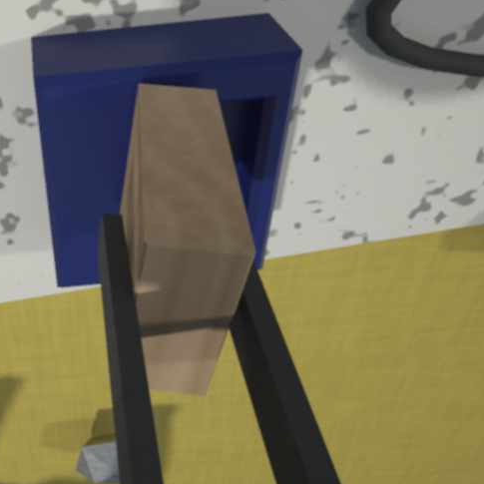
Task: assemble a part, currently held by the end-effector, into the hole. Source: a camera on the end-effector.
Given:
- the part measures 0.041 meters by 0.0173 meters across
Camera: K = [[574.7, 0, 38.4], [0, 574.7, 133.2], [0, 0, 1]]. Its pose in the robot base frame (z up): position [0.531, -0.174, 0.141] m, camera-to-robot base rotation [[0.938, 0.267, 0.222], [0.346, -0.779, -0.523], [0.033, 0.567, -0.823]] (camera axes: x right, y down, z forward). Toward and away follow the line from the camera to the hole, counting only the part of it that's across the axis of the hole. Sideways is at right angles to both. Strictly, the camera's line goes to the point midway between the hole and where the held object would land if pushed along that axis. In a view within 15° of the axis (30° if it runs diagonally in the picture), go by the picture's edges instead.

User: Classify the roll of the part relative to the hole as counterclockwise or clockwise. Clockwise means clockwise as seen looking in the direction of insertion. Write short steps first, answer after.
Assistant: Across its leading end, its midline runs from (130, 153) to (196, 159)
Matched to the hole, that would run from (130, 156) to (197, 156)
So it's rolled about 7° clockwise
So: clockwise
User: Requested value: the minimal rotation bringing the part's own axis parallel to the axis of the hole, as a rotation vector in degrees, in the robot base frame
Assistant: [-4, 8, 0]
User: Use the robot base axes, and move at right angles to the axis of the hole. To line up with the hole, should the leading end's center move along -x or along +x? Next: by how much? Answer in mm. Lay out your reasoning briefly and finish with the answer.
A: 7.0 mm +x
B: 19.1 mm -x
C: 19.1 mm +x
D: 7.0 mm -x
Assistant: Move right ≈ 11.6 mm, along [0.70, 0.72, 0.00]
Move farther from the camera ≈ 15.2 mm, along [0.72, -0.70, 0.00]
x: 11.6 × 0.7 + 15.2 × 0.72 = 19.1 mm
So: C
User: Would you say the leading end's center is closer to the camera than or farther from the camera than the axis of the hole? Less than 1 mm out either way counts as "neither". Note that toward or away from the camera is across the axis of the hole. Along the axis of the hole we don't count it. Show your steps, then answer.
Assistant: Leading end at (163, 156), hole at (221, 174)
Gap along the axis ≈ 3.1 mm
Pushed straight in, it lands at (160, 149)
Its miss has a component of 45.2 px closer to the camera
Scale that way ≈ 2.97 px/mm
Offset = 45.2 / 2.97 = 15.2 mm
So: closer
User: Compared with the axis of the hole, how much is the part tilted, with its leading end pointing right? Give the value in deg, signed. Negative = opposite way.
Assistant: 8
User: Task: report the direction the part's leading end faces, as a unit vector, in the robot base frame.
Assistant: [0.14, 0.07, -0.99]
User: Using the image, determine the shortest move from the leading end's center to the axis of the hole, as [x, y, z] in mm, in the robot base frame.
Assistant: [19.0, -2.3, 0.0]
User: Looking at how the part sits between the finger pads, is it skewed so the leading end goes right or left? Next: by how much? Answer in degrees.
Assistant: 6° right
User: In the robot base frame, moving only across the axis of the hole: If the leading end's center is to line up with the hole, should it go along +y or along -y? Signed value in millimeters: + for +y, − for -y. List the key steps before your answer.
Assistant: Move right ≈ 11.6 mm, along [0.70, 0.72, 0.00]
Move farther from the camera ≈ 15.2 mm, along [0.72, -0.70, 0.00]
y: 11.6 × 0.72 + 15.2 × -0.7 = -2.3 mm
So: -2.3
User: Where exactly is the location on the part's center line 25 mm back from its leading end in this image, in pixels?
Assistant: (169, 227)
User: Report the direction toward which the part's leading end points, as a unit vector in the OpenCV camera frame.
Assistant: [0.12, -0.57, 0.81]
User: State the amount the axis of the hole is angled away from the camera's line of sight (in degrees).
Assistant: 43
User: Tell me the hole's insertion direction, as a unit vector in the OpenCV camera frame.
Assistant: [-0.03, -0.57, 0.82]
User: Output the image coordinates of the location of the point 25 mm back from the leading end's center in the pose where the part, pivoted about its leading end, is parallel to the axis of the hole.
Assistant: (188, 226)
